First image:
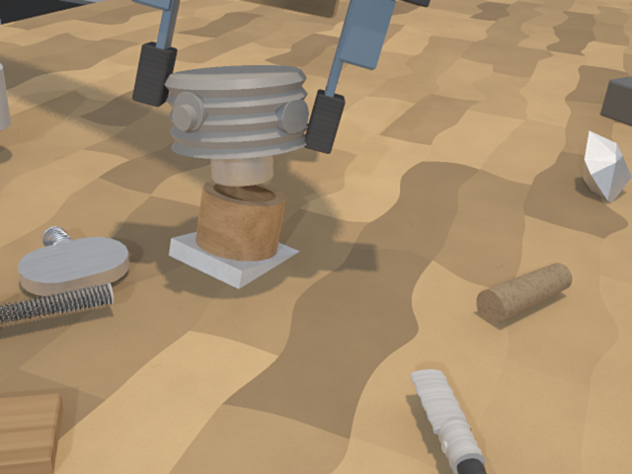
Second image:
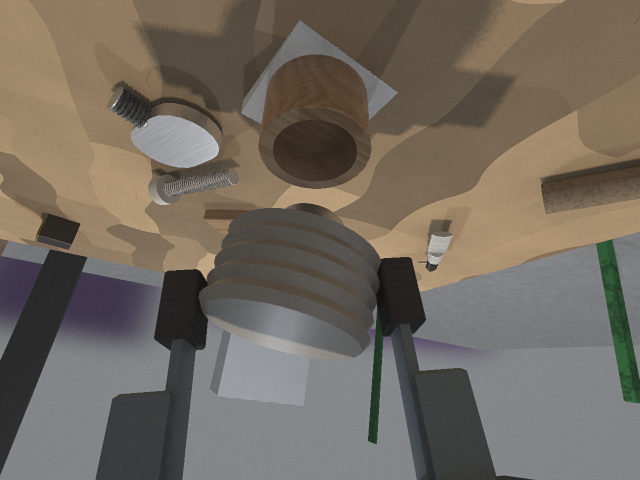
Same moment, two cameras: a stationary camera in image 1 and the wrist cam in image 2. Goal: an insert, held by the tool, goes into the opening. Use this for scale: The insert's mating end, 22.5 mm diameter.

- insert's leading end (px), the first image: x=243, y=178
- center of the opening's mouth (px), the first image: x=244, y=191
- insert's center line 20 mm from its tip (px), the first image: x=239, y=124
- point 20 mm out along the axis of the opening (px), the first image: x=252, y=142
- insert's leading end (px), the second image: x=313, y=223
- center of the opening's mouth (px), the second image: x=314, y=153
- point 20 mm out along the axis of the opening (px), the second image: x=313, y=207
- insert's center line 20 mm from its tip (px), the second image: x=297, y=275
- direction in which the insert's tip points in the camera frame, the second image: [0.23, -0.83, 0.51]
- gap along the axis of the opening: 11.1 mm
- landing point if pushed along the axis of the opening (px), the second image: x=314, y=197
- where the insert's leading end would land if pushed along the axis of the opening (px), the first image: x=238, y=206
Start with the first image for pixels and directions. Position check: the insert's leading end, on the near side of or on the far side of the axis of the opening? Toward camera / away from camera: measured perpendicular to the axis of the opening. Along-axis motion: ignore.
near side
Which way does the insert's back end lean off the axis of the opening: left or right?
left
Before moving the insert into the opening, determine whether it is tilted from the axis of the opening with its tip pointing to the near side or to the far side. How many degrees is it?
1° to the near side
